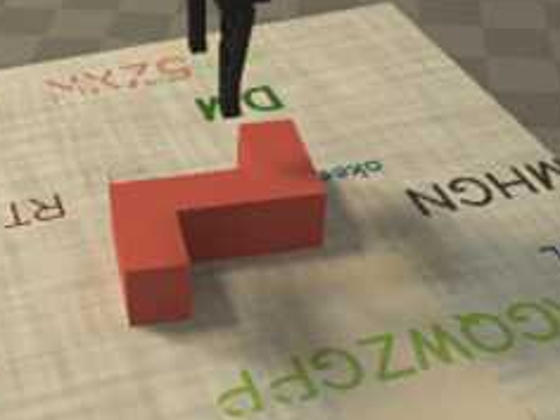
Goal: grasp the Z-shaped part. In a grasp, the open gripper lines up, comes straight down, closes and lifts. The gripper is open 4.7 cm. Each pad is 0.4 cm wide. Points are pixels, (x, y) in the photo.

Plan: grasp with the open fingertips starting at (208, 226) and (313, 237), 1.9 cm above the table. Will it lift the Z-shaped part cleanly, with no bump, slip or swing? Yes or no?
No
